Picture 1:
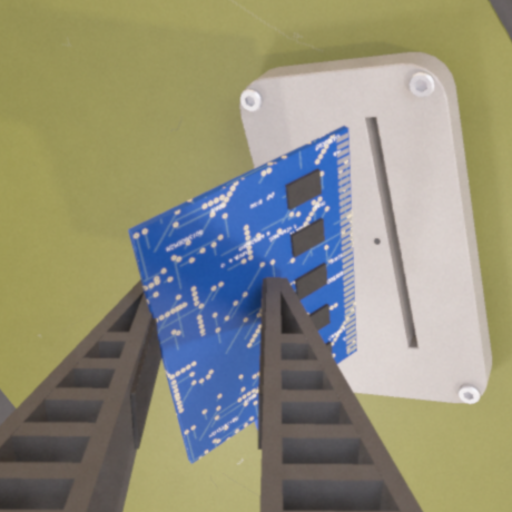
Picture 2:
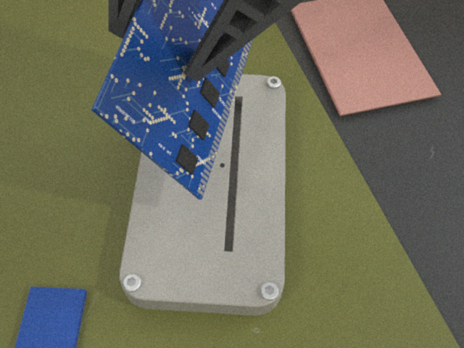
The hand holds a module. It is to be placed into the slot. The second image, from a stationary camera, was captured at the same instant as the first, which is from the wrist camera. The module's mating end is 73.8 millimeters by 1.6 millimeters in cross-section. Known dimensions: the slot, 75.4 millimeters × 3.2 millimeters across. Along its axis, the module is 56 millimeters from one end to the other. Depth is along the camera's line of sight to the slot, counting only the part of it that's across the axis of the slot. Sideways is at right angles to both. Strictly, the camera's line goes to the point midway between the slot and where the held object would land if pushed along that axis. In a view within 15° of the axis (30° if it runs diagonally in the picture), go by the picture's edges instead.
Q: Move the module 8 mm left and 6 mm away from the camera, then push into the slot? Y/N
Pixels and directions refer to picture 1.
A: No. That move goes the wrong way. Tilt the module's back end 24° right and 19° toward the camera, pivoting on its leading end. Twist it 14° counterclockwise, as seen from its back end. Shift the module 8 mm right and 6 mm away from the camera. Then push it straight in.
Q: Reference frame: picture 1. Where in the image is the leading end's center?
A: (351, 250)
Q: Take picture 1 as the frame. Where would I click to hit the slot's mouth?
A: (393, 241)
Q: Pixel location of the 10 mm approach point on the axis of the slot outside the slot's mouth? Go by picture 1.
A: (383, 259)
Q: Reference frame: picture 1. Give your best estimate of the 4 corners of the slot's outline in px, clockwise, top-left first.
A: (364, 118), (375, 117), (418, 348), (407, 347)
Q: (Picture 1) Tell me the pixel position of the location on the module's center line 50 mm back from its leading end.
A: (187, 347)
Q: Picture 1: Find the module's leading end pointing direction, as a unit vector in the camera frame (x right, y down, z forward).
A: [0.78, -0.41, 0.47]
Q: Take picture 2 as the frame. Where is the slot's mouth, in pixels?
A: (233, 166)
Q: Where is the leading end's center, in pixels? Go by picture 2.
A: (227, 113)
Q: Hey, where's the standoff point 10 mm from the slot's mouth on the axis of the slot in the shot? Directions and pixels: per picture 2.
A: (234, 152)
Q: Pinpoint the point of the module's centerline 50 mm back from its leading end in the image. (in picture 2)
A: (149, 24)
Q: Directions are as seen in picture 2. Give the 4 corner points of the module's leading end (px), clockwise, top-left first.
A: (248, 43), (252, 42), (203, 196), (199, 195)
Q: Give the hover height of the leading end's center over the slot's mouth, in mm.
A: 22 mm
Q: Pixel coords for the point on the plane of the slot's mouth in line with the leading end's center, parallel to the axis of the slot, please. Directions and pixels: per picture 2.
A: (227, 146)
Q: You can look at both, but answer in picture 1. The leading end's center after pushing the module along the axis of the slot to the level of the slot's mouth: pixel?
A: (376, 211)
